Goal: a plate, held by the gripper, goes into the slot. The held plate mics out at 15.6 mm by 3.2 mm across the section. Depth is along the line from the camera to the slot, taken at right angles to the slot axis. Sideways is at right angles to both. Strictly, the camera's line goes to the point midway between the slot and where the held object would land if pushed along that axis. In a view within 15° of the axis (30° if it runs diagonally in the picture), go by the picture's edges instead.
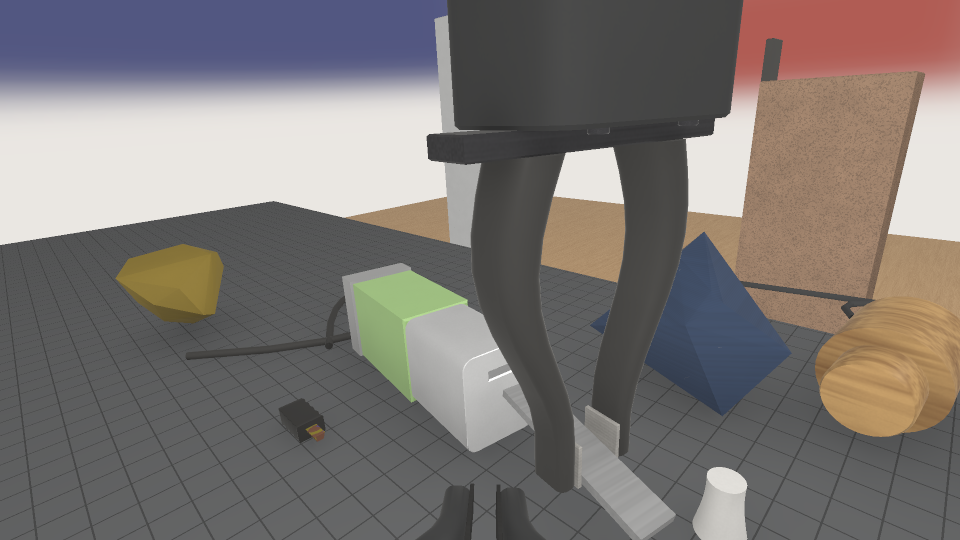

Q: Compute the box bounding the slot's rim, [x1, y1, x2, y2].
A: [489, 360, 519, 380]
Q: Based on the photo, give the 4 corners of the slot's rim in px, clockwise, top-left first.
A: [489, 372], [519, 360], [519, 367], [489, 380]
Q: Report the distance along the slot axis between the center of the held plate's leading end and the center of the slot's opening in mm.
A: 11.7 mm
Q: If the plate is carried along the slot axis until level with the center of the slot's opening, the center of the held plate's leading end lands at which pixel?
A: [500, 374]
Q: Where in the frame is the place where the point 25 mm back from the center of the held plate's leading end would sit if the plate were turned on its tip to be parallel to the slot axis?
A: [563, 416]
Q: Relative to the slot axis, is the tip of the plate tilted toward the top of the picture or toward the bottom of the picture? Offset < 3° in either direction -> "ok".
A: up
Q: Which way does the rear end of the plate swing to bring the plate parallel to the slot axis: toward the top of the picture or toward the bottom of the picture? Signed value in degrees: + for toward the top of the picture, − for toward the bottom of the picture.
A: 10
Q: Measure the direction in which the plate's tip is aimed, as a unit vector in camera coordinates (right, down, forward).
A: [-0.54, -0.43, 0.73]
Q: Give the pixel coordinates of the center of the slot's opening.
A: [504, 369]
